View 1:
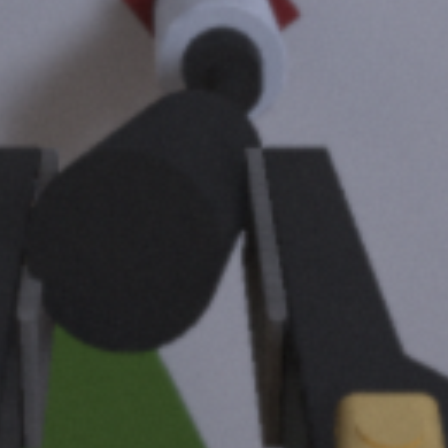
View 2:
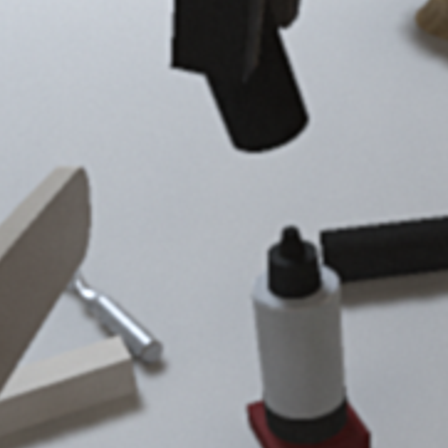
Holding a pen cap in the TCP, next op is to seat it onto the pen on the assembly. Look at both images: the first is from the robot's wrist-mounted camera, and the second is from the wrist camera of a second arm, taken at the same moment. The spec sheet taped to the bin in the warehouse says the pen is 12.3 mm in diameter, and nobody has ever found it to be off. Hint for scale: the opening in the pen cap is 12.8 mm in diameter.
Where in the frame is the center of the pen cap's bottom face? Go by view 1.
(194, 160)

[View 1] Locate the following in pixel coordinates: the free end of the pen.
(227, 95)

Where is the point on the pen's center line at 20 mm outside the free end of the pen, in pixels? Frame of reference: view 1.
(237, 145)

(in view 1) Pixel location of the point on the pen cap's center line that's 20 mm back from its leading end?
(168, 193)

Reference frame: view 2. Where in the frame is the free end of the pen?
(290, 230)

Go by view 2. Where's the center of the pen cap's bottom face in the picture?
(270, 129)

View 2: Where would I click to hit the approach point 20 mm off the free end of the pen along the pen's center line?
(283, 146)

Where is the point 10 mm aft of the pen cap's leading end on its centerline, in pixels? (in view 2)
(254, 87)

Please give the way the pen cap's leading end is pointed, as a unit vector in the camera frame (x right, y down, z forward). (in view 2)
[0.27, 0.72, 0.64]

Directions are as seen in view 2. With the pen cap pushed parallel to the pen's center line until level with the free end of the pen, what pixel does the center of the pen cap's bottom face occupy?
(280, 243)

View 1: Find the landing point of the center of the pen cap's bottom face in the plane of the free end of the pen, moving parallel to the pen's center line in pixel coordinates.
(187, 92)

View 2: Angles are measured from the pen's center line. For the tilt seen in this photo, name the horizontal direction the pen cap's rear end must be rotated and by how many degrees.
Right, 13°

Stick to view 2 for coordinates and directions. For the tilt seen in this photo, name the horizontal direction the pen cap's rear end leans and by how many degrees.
Left, 13°

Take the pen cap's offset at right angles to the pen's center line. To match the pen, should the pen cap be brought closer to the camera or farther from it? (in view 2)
Farther

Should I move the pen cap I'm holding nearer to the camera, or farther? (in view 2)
I should move it farther.

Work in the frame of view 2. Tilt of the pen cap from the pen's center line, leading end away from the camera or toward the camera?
away

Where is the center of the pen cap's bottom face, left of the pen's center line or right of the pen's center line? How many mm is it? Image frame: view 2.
left, 2 mm

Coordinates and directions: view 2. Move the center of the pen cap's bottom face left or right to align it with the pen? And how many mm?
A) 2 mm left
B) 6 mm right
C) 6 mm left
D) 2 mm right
D

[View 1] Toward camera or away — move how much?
1 mm away from the camera.
